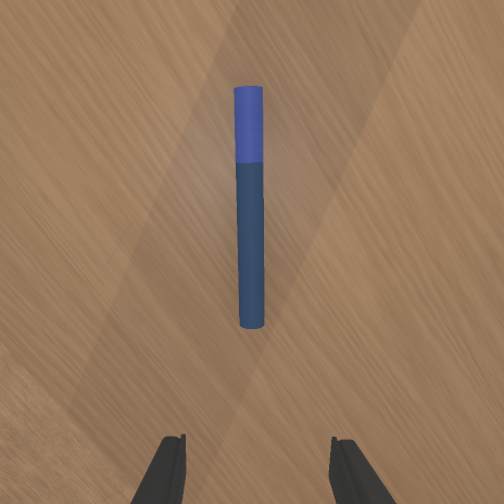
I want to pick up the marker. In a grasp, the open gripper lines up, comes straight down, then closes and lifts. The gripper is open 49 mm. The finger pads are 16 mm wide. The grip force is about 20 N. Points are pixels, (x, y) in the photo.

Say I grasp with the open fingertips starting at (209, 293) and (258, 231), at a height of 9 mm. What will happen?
A finger hits the marker on the way in.
